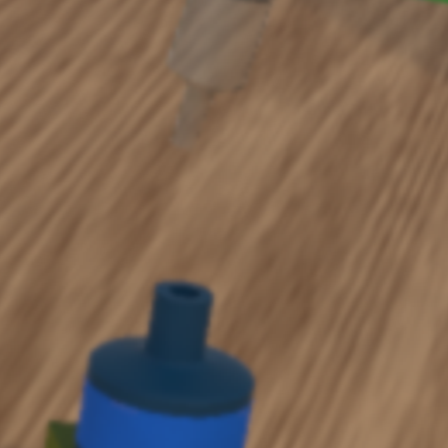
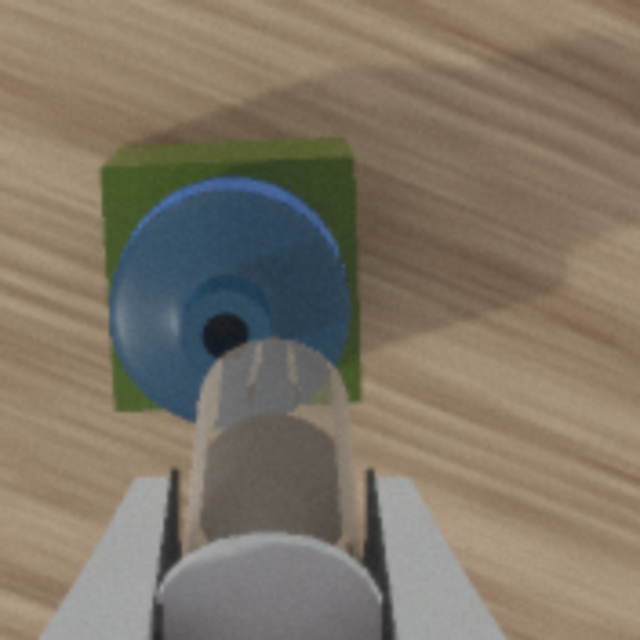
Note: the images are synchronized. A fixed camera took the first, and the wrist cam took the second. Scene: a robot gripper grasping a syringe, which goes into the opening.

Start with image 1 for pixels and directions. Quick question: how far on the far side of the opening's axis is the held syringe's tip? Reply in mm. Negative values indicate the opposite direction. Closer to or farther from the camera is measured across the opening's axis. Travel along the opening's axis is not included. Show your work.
Tip at (182, 145), opening at (184, 291)
Gap along the axis ≈ 29.1 mm
Pushed straight in, it lands at (160, 278)
Its miss has a component of 9.0 px farther from the camera
Scale that way ≈ 1.69 px/mm
Offset = 9.0 / 1.69 = 5.3 mm
So: 5.3

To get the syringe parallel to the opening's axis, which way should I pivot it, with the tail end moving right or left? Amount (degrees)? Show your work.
Tip at (182, 145)
30 mm back along its center line: (228, 5)
If it were straight, that would be at (204, 1)
The difference has a component of 24.1 px right
At about 5.06 px/mm, that's 24.1 / 5.06 = 4.8 mm
Its tail end leans asin(4.8 / 30) = 9° that way, so its tip points left
So: 9° left

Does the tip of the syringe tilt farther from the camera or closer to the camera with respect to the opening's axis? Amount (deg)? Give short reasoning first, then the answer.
If it were straight, the syringe would be seen about 72° from end-on
It's seen about 75° from end-on
Its tail end leans 75 - 72 = 3° farther from the camera, so its tip points closer to the camera
So: 3° closer
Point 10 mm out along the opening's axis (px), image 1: (191, 246)
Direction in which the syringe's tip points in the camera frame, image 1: [-0.28, 0.89, 0.37]
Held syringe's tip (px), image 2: (273, 355)
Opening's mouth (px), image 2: (225, 336)
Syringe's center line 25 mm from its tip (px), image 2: (273, 444)
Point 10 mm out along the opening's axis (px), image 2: (223, 352)
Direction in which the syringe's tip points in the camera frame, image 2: [0.00, -0.42, 0.91]
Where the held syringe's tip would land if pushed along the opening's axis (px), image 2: (273, 309)
